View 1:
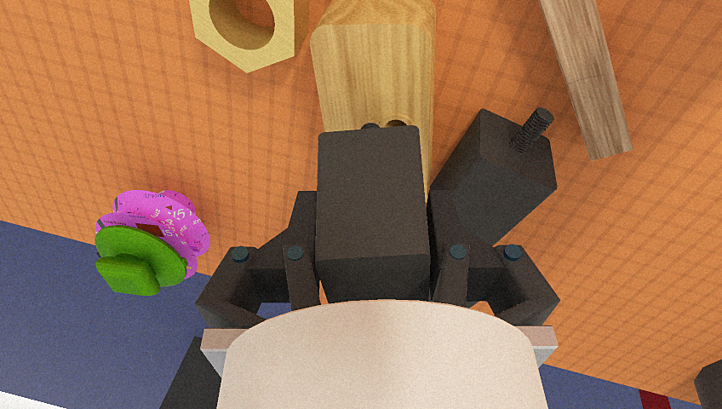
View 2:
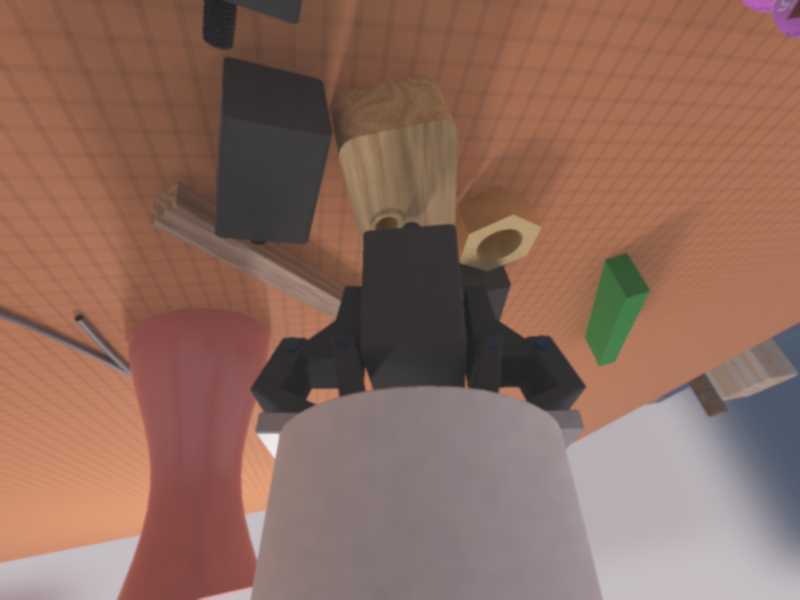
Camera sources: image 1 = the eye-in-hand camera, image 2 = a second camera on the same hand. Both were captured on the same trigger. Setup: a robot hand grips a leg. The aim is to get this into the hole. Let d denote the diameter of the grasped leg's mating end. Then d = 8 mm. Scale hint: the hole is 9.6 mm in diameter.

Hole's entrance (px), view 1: (396, 130)
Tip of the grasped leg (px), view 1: (370, 129)
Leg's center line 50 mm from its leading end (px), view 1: (374, 238)
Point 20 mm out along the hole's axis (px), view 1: (388, 164)
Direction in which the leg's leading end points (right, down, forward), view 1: [-0.01, -0.79, 0.62]
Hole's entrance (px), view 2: (387, 225)
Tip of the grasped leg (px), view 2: (411, 228)
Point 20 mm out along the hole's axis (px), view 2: (397, 264)
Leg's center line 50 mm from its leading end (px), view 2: (414, 328)
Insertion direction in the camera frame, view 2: [-0.21, -0.83, 0.52]
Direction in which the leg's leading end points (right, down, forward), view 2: [-0.01, -0.79, 0.62]
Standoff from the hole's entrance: 0.0025 m
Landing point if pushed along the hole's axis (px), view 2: (410, 223)
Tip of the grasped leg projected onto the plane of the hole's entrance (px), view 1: (371, 126)
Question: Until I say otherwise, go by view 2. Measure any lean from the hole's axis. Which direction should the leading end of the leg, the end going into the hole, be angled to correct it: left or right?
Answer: left
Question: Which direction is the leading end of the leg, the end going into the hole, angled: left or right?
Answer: right
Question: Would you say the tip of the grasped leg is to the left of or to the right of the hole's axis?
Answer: Right
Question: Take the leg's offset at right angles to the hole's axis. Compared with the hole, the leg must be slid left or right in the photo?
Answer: Left
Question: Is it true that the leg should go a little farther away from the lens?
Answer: No
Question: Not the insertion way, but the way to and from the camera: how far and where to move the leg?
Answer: 2.6 mm closer to the camera
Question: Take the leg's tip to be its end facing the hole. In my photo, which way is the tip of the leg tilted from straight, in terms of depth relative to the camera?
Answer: Away from the camera
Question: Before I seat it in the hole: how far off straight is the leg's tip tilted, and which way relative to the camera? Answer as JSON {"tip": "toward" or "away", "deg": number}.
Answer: {"tip": "away", "deg": 8}
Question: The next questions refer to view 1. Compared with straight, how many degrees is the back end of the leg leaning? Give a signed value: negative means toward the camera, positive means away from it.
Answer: +4°
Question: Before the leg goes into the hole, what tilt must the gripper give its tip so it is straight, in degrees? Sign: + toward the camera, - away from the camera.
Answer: -4°
